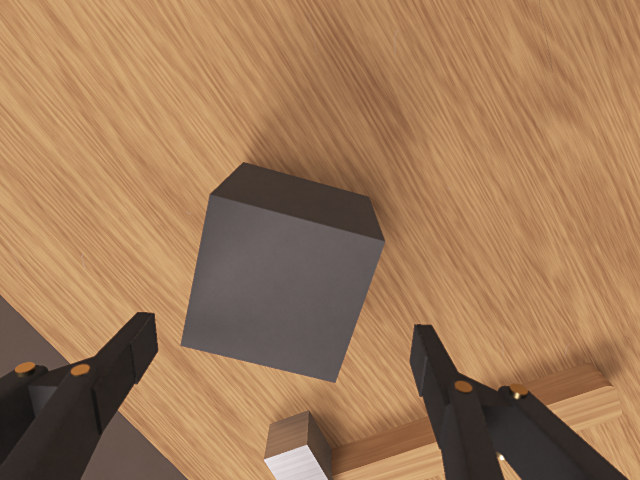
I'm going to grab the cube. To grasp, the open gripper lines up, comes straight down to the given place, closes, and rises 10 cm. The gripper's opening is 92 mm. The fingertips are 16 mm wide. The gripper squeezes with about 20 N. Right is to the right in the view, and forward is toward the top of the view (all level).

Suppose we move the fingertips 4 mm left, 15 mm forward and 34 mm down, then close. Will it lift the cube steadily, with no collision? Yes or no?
Yes

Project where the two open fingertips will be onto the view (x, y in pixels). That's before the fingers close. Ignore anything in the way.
(173, 257) and (390, 266)

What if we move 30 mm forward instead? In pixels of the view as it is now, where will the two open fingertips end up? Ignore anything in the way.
(145, 255) and (418, 267)

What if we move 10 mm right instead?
(183, 332) and (438, 343)

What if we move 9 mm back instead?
(159, 352) and (409, 363)

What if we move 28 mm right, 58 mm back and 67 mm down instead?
(266, 357) and (432, 365)

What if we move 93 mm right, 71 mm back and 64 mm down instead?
(382, 382) and (548, 389)

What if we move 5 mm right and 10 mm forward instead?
(168, 307) and (428, 319)
